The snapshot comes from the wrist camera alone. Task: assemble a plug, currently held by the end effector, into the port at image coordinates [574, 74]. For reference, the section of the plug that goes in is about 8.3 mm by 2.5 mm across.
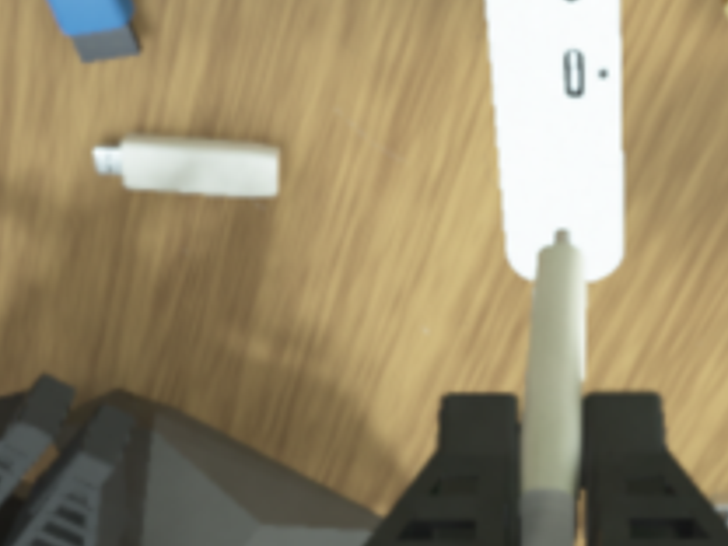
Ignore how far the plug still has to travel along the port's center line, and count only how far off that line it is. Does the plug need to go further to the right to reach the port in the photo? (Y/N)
Y
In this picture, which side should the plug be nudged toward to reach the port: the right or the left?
It should be nudged toward the right.
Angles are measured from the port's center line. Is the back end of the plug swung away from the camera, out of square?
No
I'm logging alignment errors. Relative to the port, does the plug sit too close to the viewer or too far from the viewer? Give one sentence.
It sits too far from the viewer.
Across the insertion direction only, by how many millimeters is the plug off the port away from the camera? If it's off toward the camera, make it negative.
+5.4 mm
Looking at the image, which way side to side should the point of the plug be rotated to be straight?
Left
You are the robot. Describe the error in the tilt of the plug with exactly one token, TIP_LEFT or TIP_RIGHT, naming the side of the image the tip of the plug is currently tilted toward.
TIP_RIGHT
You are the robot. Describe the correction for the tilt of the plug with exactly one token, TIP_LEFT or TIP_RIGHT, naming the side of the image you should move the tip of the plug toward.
TIP_LEFT
